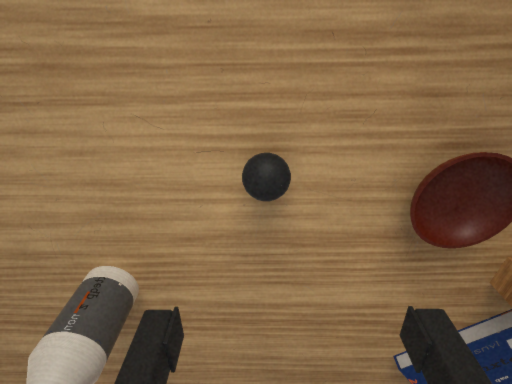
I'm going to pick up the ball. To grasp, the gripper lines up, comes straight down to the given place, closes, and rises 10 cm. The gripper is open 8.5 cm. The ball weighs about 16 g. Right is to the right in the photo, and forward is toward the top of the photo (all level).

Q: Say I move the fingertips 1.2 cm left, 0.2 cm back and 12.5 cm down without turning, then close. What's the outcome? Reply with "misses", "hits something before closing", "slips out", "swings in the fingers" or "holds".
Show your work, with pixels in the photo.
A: Open fingertips: [204, 182] and [317, 180]
Their height above the table: 2.2 cm
Way in: clear.
The fingers overlap it by 1.5 cm from their tips.
Width at the pads: 3.5 cm
Once gripped, the pads press on it about 10° from head-on.
Weight: about 16 g
Center of mass: [266, 177], 0.2 cm horizontally from the middle of where it's gripped
The pads can hold that.
Answer: holds
